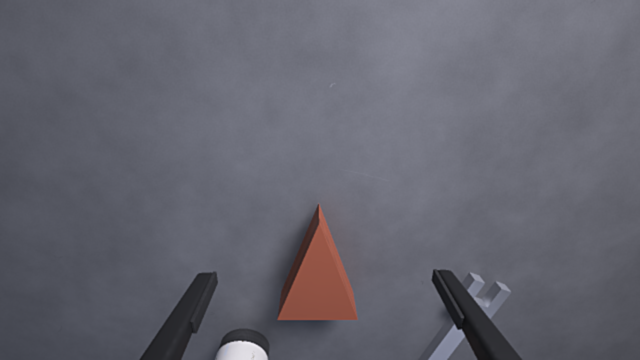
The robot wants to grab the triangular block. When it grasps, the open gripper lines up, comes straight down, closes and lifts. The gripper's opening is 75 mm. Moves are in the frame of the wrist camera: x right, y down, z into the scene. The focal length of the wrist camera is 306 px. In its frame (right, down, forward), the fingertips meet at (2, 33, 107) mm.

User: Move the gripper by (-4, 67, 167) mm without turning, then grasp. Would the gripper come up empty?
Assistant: No.

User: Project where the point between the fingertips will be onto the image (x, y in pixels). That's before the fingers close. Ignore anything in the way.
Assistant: (317, 292)

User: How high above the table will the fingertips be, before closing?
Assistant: 17 mm

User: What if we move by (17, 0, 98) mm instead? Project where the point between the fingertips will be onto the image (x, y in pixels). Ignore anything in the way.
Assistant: (348, 229)

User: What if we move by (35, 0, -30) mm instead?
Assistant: (465, 312)
